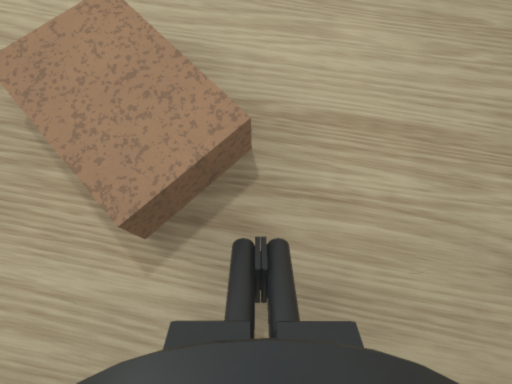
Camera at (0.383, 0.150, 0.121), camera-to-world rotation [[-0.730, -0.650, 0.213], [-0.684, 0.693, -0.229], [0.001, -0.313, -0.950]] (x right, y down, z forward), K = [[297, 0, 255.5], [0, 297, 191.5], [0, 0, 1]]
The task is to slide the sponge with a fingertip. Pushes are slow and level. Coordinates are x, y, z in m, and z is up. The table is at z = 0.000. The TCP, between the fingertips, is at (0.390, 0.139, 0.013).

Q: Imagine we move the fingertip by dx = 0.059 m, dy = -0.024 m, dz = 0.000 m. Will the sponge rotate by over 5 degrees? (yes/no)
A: yes
